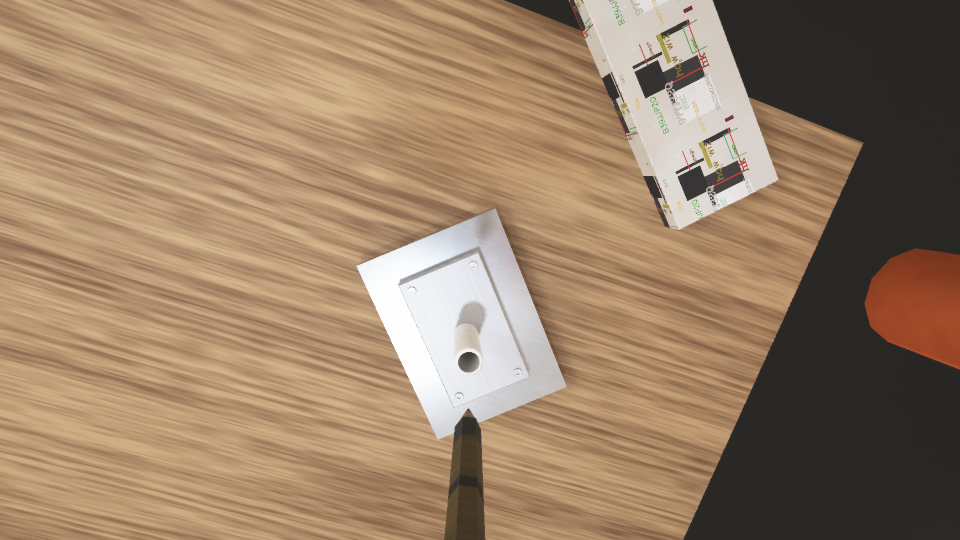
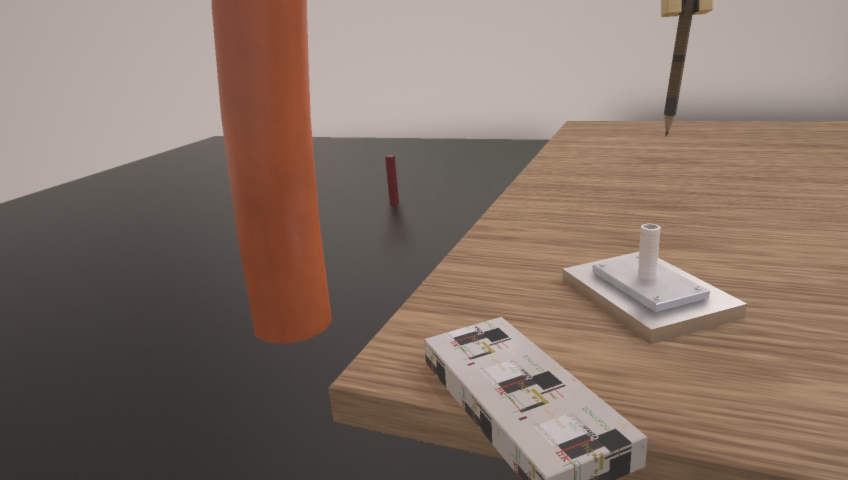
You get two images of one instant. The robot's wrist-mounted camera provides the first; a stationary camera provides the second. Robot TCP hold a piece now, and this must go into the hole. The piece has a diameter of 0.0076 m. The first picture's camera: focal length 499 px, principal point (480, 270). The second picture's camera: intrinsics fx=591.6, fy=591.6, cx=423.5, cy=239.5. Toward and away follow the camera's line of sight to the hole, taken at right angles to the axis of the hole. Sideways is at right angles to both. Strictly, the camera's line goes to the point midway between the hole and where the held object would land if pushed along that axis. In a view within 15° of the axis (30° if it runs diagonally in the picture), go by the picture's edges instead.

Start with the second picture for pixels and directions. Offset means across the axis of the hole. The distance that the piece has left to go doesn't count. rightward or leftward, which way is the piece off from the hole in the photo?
rightward
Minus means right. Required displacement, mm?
5.8 mm
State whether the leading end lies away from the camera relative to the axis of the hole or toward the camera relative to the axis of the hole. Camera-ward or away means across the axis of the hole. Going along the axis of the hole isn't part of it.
Toward
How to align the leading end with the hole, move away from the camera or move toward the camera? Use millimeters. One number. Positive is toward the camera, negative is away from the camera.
-8.9
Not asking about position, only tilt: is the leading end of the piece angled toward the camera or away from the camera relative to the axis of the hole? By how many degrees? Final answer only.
Away, 5 degrees
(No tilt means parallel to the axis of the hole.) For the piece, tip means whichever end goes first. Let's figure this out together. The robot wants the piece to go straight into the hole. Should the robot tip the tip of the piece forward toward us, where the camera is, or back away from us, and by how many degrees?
Forward toward us, 5 degrees.
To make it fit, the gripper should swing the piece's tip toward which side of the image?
Right
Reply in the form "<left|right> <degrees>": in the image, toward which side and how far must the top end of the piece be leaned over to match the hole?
left 4
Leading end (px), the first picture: (468, 409)
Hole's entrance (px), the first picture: (468, 362)
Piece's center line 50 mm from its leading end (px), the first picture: (466, 494)
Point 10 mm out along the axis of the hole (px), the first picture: (469, 370)
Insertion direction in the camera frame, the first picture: [-0.06, -0.18, 0.98]
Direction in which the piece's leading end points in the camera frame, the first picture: [-0.01, -0.08, 1.00]
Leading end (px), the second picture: (666, 136)
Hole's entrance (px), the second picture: (650, 226)
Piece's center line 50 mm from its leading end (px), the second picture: (678, 58)
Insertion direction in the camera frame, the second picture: [0.07, 0.93, 0.36]
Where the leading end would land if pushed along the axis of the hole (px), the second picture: (658, 231)
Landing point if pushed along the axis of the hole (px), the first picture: (462, 340)
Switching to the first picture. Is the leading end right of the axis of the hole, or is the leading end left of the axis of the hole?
Left
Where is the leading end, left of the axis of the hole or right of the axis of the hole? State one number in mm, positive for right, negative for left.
-1.9
